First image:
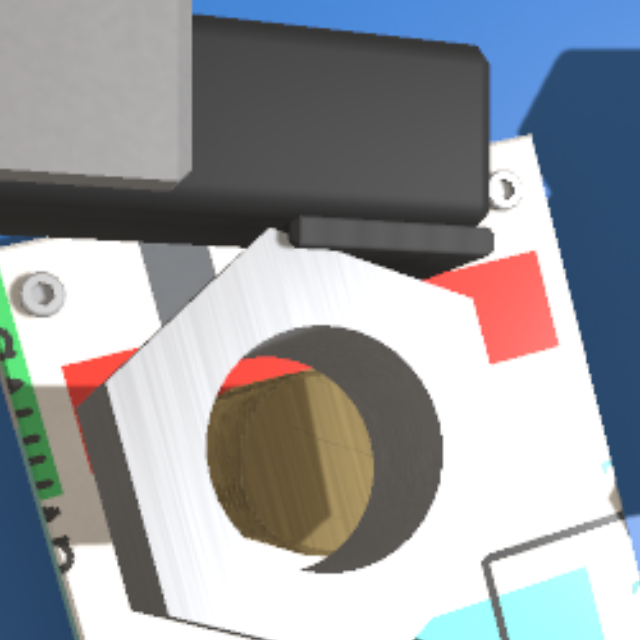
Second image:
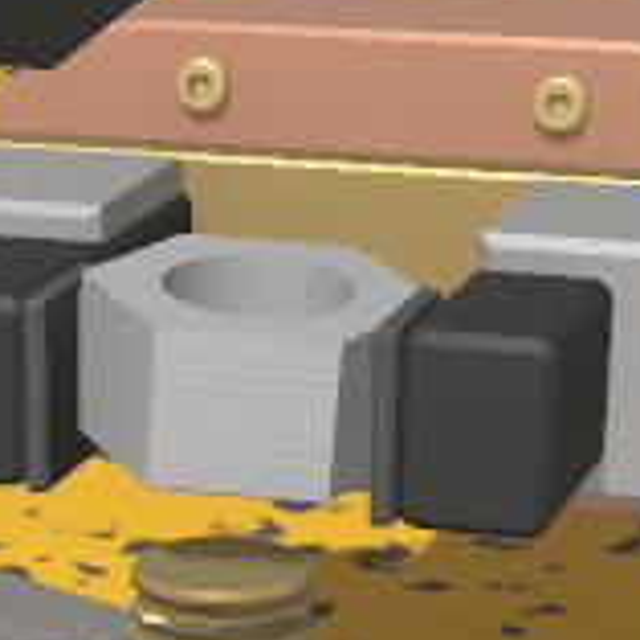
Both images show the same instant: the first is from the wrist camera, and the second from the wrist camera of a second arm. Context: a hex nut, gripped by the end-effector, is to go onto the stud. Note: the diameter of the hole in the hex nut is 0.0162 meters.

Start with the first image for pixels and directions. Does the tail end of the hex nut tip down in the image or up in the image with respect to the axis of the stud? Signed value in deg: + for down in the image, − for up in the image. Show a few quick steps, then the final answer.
Leading end at (271, 464)
10 mm back along its center line: (312, 453)
If it were straight, that would be at (305, 465)
The difference has a component of 12.1 px up in the image
At about 14.85 px/mm, that's 12.1 / 14.85 = 0.8 mm
Its tail end leans asin(0.8 / 10) = 5° that way, so its leading end points down in the image
Answer: -5

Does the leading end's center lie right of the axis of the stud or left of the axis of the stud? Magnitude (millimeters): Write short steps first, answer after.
Leading end at (271, 464), stud at (333, 461)
Gap along the axis ≈ 8.3 mm
Pushed straight on, it lands at (247, 464)
Its miss has a component of 85.7 px left
Scale that way ≈ 12.0 px/mm
Offset = 85.7 / 12.0 = 7.1 mm
Answer: Left, 7.1 mm
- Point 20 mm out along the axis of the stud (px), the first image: (414, 462)
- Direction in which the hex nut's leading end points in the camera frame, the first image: [-0.37, 0.08, 0.93]
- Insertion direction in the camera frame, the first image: [-0.33, 0.00, 0.94]
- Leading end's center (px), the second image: (246, 442)
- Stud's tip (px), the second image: (222, 563)
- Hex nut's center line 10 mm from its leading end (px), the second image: (255, 328)
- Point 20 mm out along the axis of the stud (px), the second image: (223, 327)
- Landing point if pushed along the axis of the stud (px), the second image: (245, 537)
